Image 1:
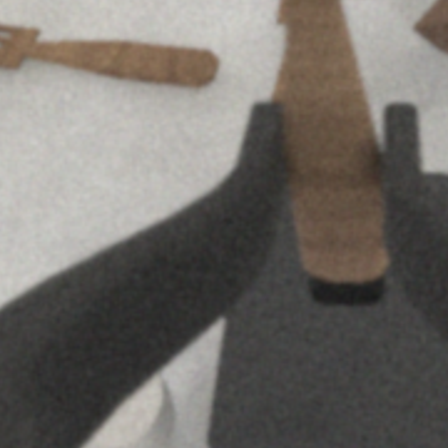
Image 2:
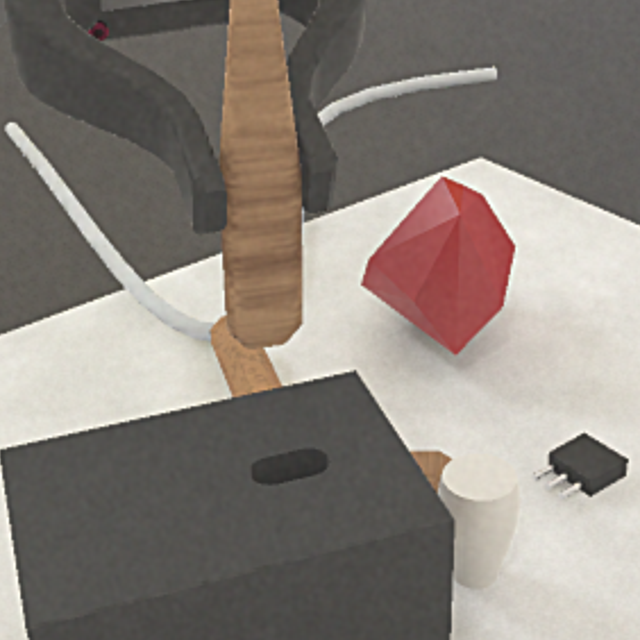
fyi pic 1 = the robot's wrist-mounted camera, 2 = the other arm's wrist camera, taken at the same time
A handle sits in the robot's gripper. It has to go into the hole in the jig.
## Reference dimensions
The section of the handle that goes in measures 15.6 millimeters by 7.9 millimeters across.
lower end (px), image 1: [346, 268]
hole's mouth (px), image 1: [347, 283]
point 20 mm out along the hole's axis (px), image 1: [345, 233]
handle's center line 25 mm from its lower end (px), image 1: [337, 191]
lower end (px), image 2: [265, 341]
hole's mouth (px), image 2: [289, 466]
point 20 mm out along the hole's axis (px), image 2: [283, 387]
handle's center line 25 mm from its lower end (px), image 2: [261, 228]
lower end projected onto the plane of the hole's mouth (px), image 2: [273, 440]
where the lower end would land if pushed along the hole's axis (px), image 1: [349, 332]

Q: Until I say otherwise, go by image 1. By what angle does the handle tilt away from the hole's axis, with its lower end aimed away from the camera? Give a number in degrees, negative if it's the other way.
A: 0

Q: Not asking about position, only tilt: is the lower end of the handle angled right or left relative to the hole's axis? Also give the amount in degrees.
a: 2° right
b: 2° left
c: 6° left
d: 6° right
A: a

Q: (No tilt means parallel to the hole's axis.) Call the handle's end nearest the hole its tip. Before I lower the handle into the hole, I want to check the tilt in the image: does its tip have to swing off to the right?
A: No

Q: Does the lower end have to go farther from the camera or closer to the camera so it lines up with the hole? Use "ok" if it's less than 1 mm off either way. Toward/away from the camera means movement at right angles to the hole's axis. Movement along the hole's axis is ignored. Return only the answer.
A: farther

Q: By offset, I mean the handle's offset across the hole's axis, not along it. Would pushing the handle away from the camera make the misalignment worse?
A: No

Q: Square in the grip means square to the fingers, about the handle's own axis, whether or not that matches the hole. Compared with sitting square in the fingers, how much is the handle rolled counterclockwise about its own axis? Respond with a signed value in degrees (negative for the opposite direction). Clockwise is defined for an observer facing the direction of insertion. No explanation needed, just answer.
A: -3

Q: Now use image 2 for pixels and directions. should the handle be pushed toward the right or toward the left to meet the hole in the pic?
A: toward the right

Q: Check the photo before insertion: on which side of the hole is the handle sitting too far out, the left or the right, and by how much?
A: The left, 3 mm

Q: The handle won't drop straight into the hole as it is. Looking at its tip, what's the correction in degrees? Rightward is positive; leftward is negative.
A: +2°
